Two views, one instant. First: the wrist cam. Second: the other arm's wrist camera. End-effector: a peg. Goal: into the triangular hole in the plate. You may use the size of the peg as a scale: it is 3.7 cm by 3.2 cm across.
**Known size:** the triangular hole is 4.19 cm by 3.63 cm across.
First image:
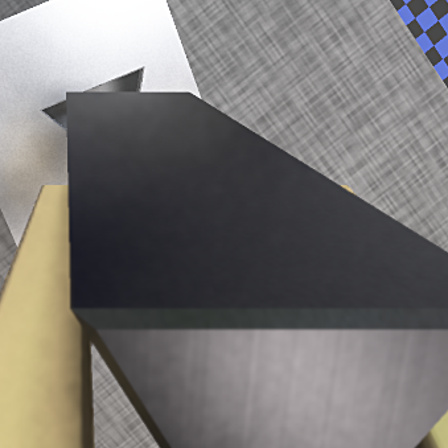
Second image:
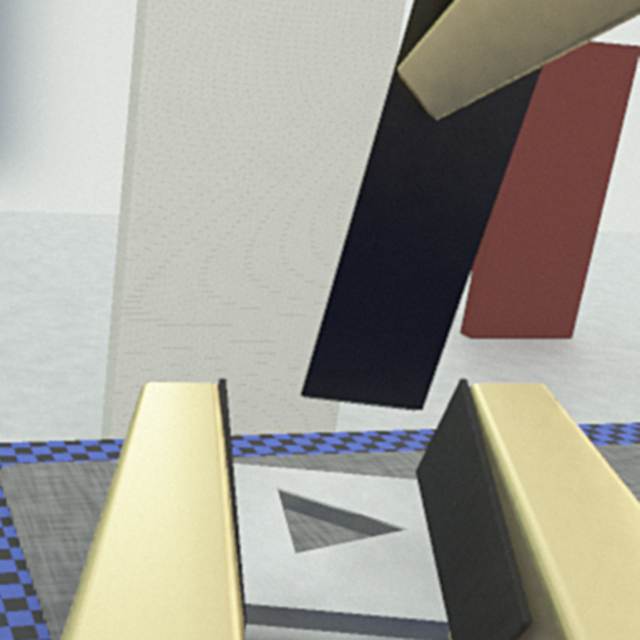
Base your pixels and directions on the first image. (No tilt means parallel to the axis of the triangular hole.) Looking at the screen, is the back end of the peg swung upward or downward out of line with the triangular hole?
downward

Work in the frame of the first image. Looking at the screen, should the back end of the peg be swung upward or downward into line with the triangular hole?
upward

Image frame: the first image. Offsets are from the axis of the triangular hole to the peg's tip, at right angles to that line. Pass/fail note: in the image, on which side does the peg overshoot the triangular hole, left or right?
Right

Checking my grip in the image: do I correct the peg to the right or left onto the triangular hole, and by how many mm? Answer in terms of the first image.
Left, 1.2 mm

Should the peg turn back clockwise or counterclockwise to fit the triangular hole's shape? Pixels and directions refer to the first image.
counterclockwise

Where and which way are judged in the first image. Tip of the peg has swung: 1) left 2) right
2

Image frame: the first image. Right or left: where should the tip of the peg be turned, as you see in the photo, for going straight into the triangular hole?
left

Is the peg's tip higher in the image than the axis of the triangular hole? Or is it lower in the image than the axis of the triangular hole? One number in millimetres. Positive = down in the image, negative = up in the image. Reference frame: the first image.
+0.1
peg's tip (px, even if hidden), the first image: (126, 125)
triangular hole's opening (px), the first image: (104, 118)
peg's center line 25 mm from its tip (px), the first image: (136, 143)
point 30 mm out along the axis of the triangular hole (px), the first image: (115, 123)
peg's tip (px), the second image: (349, 389)
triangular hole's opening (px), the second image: (326, 521)
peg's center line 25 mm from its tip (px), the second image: (373, 311)
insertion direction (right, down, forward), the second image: [-0.08, 0.95, 0.31]
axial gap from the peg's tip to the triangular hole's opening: 42.9 mm
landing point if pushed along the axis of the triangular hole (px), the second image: (327, 520)
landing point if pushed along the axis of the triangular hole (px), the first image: (107, 118)

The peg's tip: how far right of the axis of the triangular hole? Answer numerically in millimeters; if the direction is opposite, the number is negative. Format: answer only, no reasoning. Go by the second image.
+0.2

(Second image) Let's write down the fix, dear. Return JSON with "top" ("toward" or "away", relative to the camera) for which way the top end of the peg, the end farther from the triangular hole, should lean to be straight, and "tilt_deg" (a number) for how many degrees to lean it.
{"top": "away", "tilt_deg": 5}
